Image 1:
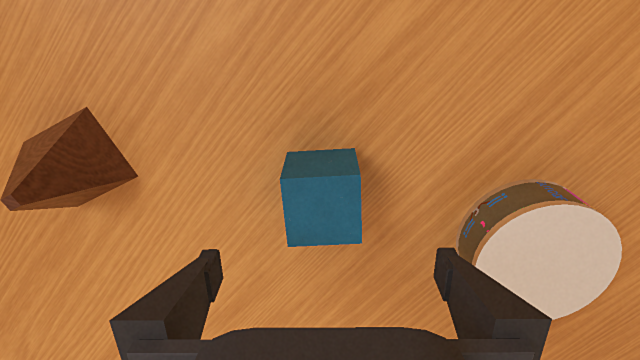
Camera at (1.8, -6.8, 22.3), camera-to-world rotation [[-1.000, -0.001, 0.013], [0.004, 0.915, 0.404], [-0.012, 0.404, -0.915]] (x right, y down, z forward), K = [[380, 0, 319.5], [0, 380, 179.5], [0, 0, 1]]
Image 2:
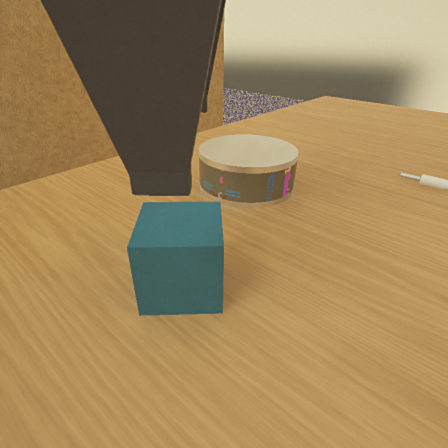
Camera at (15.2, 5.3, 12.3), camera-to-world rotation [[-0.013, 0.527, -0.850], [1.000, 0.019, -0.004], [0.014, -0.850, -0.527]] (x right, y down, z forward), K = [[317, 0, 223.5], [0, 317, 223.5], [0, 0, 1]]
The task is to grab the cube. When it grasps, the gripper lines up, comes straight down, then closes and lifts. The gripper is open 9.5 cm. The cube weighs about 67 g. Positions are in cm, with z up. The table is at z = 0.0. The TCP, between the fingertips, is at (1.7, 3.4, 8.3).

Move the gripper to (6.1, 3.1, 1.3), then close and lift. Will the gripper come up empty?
Yes.
